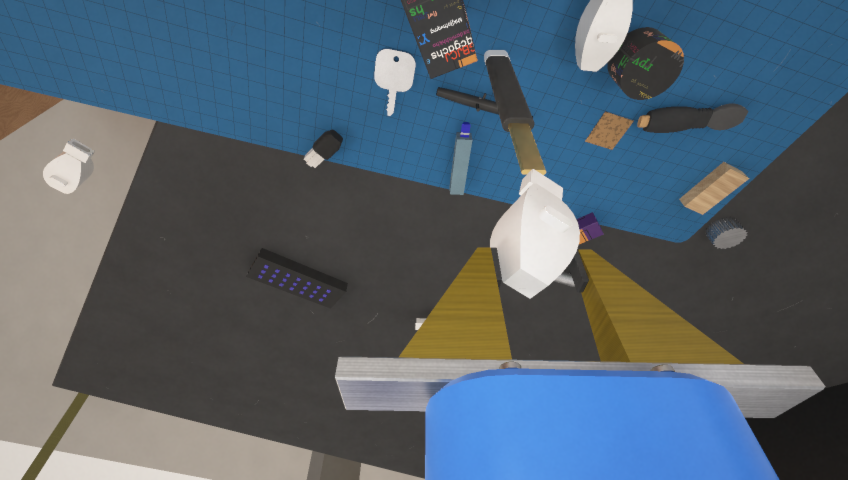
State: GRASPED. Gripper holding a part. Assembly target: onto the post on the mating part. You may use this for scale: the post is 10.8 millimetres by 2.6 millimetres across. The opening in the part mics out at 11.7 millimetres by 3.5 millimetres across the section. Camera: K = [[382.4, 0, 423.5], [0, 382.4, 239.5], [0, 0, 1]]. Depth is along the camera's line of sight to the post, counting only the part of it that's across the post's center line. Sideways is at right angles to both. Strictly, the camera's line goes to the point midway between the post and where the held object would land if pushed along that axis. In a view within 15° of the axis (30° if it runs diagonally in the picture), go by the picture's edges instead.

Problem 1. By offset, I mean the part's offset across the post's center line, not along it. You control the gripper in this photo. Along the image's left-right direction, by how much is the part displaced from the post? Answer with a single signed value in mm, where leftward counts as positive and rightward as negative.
-2 mm
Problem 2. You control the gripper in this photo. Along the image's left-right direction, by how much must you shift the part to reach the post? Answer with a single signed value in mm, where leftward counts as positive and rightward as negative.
+2 mm
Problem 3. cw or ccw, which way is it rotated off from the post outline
cw
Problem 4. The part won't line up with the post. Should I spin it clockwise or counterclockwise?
Spin it 25° counterclockwise.
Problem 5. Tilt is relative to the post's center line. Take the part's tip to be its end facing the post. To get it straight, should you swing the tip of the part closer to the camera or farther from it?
closer
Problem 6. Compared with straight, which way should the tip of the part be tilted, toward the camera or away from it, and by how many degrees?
Toward the camera, 9°
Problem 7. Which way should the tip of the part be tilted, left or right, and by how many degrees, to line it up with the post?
Left, 15 degrees
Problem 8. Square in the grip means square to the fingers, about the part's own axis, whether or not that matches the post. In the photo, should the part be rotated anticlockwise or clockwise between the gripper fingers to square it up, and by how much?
It should be rotated 26° anticlockwise between the fingers.
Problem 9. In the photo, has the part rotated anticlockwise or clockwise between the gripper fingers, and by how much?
It has rotated 26° clockwise between the fingers.
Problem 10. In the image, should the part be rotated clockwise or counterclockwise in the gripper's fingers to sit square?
counterclockwise
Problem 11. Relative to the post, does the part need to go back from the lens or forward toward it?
Forward toward the lens, 1 mm.
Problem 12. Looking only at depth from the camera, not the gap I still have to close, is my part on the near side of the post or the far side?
It's on the far side.
